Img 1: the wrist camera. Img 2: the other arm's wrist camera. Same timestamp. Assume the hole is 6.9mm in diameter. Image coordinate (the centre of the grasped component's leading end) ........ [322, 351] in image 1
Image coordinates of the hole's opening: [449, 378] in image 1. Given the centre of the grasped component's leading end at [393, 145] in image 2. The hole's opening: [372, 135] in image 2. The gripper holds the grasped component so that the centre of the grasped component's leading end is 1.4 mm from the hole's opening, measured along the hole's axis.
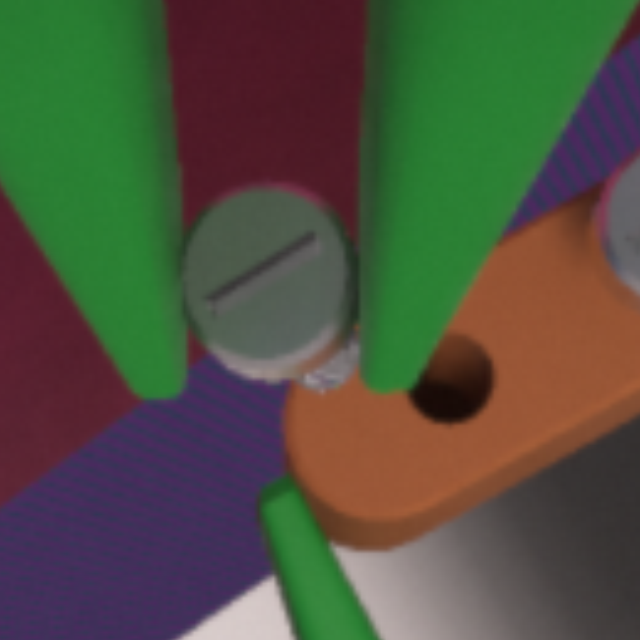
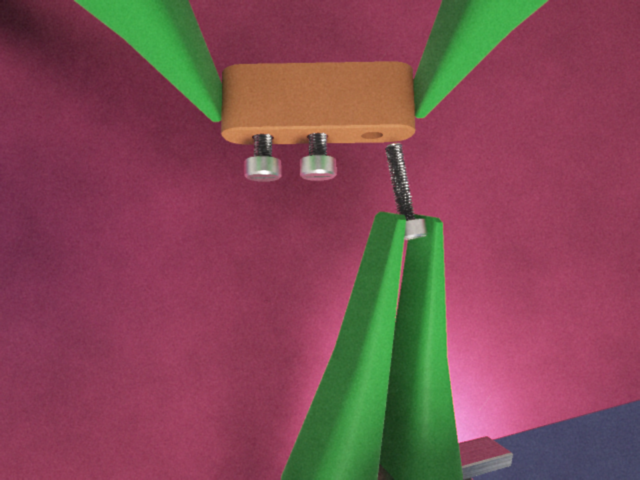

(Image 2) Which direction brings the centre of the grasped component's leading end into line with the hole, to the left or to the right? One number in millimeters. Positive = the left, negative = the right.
6.6
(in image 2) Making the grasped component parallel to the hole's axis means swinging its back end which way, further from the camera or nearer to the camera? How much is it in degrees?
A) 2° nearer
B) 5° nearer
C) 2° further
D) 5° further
A
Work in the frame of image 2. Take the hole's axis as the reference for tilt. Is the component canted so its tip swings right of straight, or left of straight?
Left
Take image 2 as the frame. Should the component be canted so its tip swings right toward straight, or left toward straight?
Right
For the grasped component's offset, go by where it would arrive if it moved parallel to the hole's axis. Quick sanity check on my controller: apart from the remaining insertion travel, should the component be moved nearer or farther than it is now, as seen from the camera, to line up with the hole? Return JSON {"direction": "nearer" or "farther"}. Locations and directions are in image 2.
{"direction": "nearer"}
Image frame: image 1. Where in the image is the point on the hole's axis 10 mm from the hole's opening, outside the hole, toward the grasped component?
[460, 350]
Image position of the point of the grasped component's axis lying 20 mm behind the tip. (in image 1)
[288, 305]
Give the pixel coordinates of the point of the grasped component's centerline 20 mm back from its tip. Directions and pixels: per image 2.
[404, 204]
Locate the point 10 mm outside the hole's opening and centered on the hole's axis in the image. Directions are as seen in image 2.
[373, 166]
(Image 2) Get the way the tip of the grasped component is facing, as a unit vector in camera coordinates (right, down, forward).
[-0.16, -0.98, 0.09]
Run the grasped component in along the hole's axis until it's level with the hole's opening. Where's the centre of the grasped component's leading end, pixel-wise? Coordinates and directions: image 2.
[393, 141]
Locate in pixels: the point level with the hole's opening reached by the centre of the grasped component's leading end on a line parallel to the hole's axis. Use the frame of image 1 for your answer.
[322, 355]
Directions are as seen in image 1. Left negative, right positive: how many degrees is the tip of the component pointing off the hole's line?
8°
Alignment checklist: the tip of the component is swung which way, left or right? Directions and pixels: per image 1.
right
